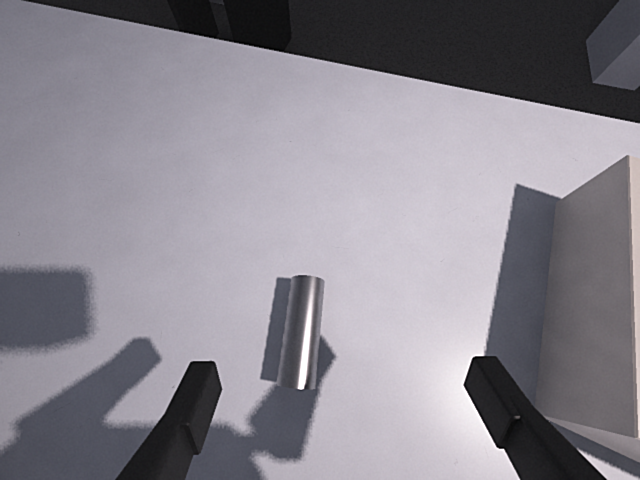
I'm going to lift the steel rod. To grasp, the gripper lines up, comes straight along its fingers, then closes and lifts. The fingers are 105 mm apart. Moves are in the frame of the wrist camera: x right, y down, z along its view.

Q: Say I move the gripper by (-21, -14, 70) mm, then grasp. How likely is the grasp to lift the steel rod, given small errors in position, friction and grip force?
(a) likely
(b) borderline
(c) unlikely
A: c

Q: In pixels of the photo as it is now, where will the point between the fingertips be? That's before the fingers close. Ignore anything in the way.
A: (303, 301)

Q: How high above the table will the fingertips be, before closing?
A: 33 mm

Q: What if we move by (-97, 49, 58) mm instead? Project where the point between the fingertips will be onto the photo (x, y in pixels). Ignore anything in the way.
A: (184, 405)

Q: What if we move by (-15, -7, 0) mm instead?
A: (308, 355)

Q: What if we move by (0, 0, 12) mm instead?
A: (341, 360)

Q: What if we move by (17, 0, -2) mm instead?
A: (385, 375)
